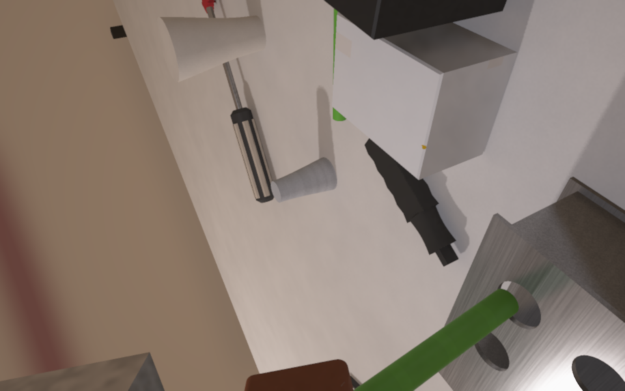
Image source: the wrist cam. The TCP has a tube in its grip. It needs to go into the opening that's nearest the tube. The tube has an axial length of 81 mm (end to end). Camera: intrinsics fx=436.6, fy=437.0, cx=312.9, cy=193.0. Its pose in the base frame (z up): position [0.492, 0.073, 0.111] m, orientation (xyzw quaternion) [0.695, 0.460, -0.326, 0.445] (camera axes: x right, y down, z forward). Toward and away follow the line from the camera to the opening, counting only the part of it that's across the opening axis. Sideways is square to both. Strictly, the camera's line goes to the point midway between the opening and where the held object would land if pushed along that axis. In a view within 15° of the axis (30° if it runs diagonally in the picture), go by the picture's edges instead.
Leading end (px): (506, 301)
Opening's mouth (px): (517, 305)
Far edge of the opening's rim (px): (504, 313)
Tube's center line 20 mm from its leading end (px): (452, 340)
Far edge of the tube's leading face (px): (498, 306)
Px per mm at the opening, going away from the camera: 2.5
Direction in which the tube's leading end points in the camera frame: [0.83, -0.35, 0.44]
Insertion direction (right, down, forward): [0.86, -0.32, 0.39]
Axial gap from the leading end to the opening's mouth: 0.002 m
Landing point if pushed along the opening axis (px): (511, 298)
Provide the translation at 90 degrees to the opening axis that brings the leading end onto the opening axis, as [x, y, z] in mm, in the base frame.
[1.8, 1.2, 0.0]
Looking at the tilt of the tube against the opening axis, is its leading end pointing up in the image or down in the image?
Up
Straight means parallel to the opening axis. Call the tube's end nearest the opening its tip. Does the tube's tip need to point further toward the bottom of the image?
Yes
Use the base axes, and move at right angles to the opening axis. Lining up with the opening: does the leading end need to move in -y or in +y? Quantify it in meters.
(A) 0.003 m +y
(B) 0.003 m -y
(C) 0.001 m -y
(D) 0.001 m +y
D
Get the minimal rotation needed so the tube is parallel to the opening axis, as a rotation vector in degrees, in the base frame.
[3, -3, 0]
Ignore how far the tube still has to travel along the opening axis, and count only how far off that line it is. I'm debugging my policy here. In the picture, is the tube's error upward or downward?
Upward
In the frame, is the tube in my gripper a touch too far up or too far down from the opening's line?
up
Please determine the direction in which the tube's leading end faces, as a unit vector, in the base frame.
[-0.04, -0.06, -1.00]
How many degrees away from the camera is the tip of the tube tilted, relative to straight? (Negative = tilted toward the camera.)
2.0°
